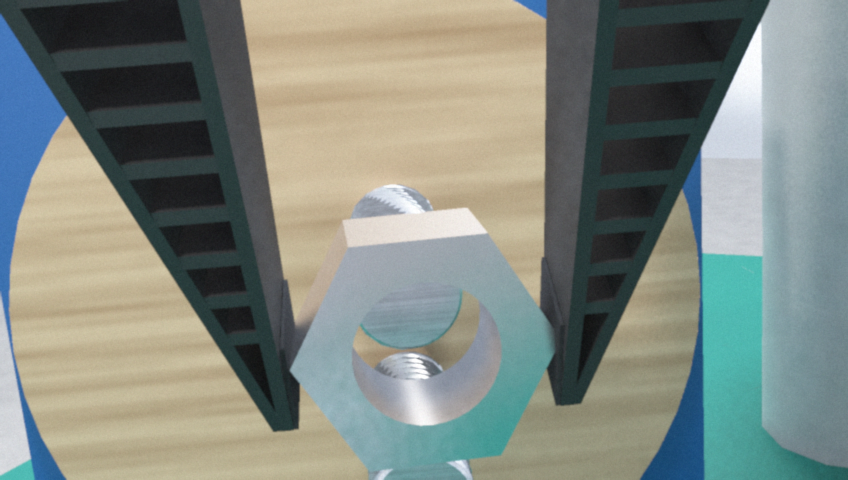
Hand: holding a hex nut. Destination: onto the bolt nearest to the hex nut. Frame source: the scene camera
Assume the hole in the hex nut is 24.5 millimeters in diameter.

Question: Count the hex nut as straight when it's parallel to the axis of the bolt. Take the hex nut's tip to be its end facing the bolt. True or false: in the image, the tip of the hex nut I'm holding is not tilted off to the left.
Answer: False

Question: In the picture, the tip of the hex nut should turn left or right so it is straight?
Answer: right

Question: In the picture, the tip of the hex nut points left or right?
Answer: left

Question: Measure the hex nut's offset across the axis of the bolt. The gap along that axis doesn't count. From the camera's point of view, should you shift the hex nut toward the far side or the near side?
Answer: The far side

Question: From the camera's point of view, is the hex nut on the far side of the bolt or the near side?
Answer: The near side

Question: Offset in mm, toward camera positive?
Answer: 3.3 mm
